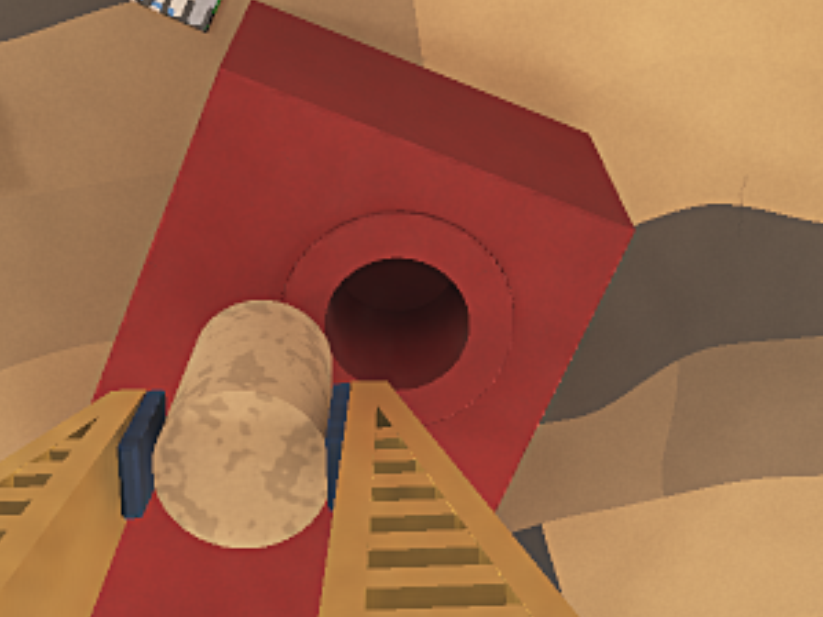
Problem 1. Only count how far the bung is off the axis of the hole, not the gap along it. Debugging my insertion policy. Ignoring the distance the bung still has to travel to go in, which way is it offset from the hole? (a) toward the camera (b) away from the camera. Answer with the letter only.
b
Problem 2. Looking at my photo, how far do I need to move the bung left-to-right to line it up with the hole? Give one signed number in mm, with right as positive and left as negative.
+16.1 mm
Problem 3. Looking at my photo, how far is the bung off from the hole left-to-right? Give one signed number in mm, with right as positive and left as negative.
-16.1 mm
